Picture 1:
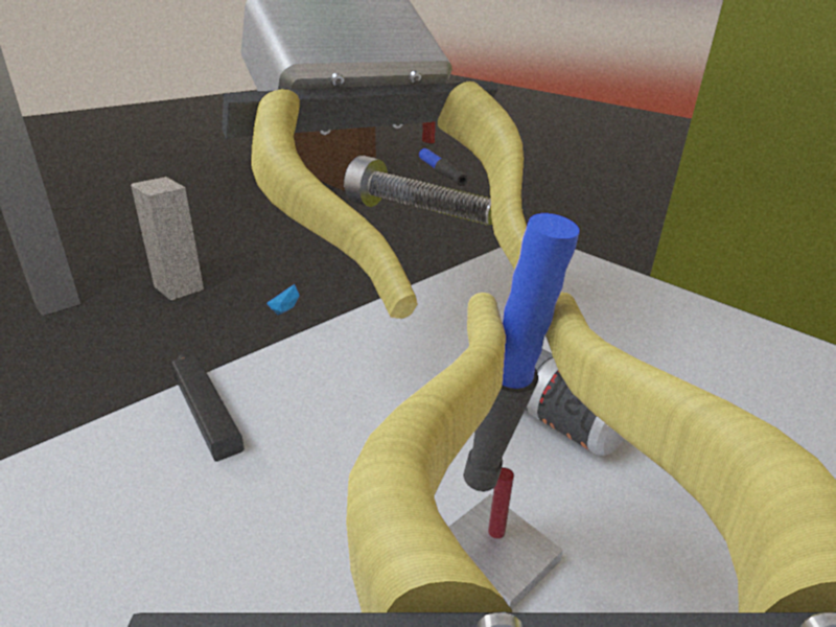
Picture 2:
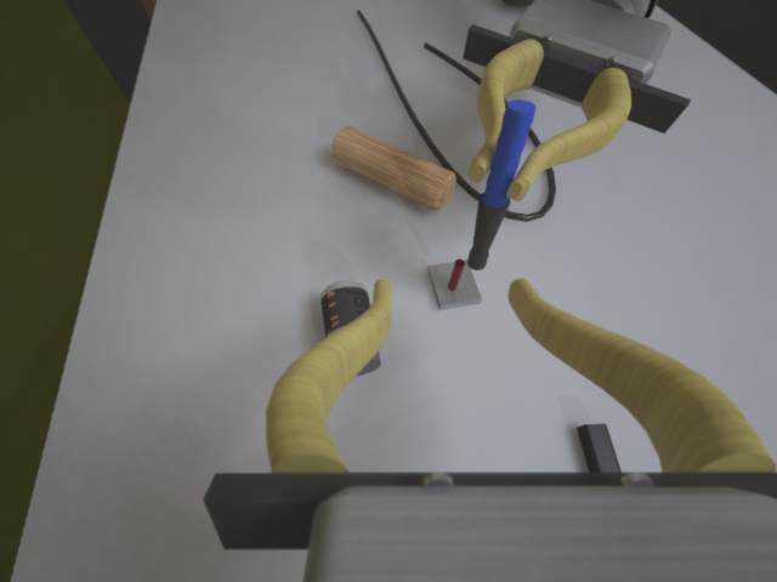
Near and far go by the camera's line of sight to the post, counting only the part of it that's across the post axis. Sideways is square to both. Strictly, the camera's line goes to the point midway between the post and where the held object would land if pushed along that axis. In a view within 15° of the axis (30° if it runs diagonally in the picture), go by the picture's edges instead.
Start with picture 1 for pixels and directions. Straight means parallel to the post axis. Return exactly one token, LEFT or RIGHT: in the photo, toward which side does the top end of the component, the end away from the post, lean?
RIGHT
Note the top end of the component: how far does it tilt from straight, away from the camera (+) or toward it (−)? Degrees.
-5.3°
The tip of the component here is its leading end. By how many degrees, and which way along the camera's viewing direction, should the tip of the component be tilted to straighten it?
5.3° toward the camera
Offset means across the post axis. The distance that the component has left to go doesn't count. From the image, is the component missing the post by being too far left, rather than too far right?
Yes
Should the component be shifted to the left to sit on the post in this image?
No
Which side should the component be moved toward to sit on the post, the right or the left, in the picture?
right
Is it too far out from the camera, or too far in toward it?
Too far in toward the camera, 4.9 mm.
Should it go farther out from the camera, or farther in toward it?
Farther out from the camera, 4.9 mm.
